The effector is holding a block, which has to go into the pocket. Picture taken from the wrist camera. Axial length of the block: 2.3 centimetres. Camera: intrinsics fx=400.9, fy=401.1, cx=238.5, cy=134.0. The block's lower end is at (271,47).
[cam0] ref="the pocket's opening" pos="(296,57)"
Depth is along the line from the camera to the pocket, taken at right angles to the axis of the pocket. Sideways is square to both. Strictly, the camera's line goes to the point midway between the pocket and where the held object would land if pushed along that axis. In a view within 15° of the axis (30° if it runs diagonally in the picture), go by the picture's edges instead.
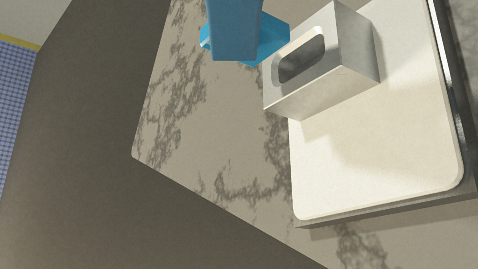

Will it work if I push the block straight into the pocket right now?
Yes. It's lined up and straight, so push it straight in.
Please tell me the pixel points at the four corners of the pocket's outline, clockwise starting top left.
(273,59), (319,28), (322,55), (274,84)
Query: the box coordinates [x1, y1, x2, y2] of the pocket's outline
[273, 28, 322, 84]
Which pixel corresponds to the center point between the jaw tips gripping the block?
(234,36)
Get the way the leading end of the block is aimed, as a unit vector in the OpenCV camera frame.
[0.81, 0.22, 0.54]
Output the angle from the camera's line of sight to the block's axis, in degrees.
56.8°
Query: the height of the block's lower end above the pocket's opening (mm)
11.6 mm
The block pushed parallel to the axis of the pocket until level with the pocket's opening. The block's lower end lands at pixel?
(295,57)
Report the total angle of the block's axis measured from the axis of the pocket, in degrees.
0.0°
